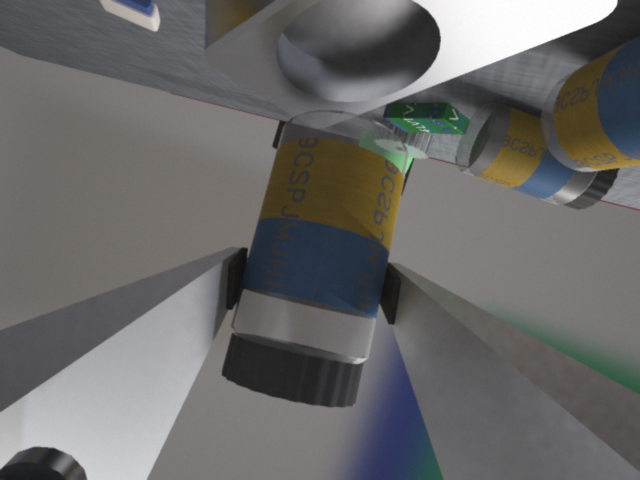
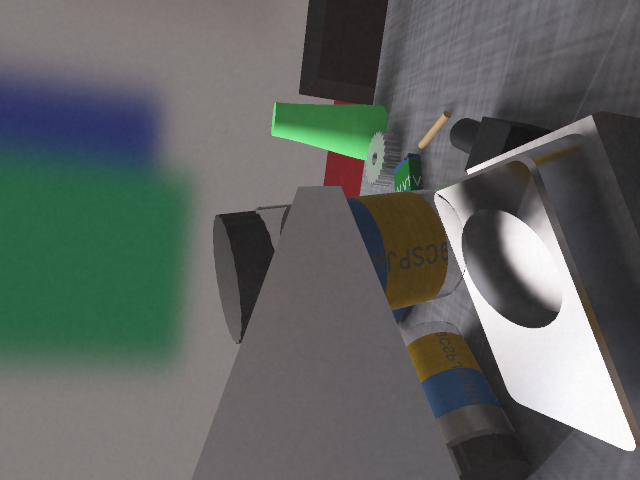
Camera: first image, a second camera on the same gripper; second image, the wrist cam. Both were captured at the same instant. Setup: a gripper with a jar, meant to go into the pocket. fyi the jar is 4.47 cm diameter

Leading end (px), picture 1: (345, 142)
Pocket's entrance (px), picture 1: (357, 57)
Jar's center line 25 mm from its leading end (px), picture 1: (330, 209)
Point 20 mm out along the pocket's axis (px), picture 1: (361, 120)
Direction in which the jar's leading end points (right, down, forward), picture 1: [0.22, -0.96, 0.18]
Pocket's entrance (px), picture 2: (504, 268)
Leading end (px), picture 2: (430, 243)
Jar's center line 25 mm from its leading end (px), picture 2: (378, 252)
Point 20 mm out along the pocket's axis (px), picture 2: (461, 289)
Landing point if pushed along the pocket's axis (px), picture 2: (459, 231)
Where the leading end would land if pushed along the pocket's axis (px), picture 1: (344, 104)

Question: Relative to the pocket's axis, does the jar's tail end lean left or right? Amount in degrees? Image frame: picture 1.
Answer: 15 degrees left

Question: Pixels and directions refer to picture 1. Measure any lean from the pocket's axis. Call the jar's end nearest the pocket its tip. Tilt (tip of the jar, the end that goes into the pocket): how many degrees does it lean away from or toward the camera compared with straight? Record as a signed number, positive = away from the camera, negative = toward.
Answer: 2°

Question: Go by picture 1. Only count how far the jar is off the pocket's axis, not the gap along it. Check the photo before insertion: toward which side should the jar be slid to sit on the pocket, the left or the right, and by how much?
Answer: The right, 5.2 mm

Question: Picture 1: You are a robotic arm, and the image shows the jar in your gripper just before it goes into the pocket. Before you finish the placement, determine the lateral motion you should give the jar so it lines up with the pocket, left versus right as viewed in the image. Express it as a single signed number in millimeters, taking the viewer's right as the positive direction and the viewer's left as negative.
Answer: +5.2 mm

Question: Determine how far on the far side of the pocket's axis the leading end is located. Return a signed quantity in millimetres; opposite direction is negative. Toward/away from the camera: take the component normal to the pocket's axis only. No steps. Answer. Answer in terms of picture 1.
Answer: +24.9

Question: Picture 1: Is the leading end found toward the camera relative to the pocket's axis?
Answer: No
